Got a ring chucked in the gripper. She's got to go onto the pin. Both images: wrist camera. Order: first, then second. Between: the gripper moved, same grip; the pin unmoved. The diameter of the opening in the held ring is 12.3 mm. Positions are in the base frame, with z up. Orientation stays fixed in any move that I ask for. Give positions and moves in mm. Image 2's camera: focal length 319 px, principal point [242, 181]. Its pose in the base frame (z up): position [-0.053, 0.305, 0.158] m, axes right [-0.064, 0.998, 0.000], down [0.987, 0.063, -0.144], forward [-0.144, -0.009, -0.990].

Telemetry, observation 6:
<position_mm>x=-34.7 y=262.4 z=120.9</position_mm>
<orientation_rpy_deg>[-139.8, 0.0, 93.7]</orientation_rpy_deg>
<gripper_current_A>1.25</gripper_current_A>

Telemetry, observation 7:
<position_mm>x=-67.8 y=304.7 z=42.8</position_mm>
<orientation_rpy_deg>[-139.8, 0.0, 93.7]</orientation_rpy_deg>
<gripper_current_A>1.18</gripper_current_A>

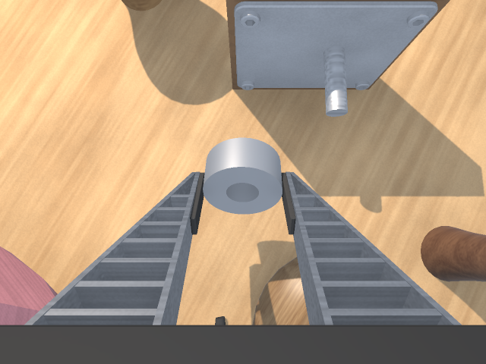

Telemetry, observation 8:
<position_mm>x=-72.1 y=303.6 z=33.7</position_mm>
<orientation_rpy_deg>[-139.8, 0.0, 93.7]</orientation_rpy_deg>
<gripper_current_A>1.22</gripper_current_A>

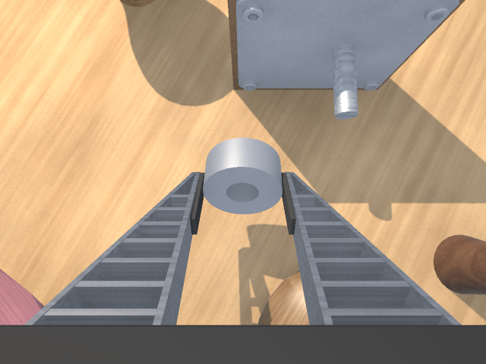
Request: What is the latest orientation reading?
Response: [-139.8, 0.0, 93.7]
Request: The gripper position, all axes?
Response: x=-72.1 y=303.6 z=33.7
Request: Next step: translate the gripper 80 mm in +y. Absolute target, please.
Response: x=-72.1 y=383.6 z=33.7
